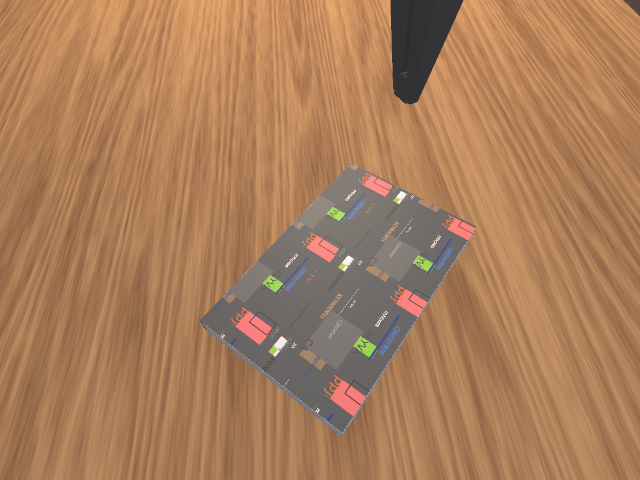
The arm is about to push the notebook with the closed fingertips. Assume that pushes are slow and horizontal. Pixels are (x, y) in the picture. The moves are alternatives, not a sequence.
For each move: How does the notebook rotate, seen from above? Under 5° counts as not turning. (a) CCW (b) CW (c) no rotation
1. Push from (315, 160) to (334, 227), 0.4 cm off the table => b
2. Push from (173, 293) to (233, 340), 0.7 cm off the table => a
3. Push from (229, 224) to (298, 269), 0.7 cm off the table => a
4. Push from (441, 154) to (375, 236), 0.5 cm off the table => c
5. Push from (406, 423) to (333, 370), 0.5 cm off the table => b
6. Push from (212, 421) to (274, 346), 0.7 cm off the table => c
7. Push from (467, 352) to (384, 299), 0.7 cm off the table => c
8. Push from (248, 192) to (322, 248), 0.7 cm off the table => c
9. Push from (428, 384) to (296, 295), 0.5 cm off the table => b
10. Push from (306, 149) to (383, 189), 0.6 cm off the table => b
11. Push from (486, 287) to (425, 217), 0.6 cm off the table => a
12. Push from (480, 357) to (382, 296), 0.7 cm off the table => c
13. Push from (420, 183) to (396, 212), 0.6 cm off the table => c
